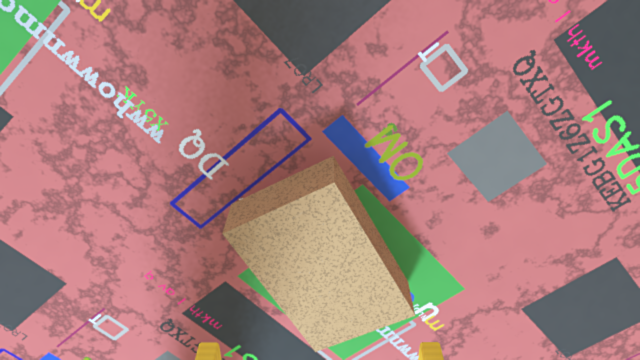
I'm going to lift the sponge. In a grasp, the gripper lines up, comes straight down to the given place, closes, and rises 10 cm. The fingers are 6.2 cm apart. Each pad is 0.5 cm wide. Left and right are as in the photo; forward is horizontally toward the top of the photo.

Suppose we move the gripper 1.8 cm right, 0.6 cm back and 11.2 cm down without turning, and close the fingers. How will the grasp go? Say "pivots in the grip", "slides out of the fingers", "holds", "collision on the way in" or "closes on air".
collision on the way in

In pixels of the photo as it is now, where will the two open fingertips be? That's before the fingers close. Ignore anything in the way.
(297, 184) and (417, 184)

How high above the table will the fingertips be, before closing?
1.5 cm

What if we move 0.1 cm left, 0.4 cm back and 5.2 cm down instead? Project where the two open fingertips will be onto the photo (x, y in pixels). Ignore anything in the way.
(243, 255) and (395, 255)
